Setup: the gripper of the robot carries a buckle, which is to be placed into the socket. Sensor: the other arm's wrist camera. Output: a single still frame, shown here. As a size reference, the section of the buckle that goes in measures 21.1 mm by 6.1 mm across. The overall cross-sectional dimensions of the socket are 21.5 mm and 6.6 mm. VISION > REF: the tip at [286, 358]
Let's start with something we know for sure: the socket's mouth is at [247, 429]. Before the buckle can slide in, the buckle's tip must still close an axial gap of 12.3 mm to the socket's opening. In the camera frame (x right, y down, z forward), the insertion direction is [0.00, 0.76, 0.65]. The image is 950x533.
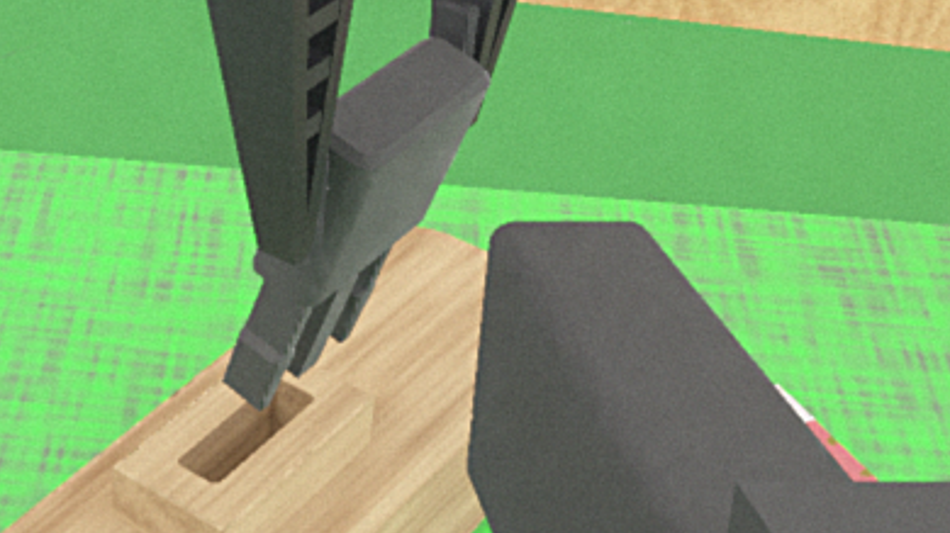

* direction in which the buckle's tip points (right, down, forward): [-0.21, 0.63, 0.74]
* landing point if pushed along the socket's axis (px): [279, 433]
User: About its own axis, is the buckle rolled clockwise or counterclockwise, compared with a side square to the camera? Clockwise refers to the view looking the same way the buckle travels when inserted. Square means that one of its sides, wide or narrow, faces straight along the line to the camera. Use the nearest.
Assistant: clockwise
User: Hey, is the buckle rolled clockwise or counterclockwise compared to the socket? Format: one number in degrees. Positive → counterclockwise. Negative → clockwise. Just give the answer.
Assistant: 0
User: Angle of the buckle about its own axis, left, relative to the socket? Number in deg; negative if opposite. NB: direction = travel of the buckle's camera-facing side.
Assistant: 0
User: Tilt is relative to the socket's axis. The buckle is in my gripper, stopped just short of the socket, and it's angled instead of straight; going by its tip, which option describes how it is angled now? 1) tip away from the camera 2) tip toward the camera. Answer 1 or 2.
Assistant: 1
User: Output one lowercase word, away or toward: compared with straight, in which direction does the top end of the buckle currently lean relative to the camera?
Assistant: toward
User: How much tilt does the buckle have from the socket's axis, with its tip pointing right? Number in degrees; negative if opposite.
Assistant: -13
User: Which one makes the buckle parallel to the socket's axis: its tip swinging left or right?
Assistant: right
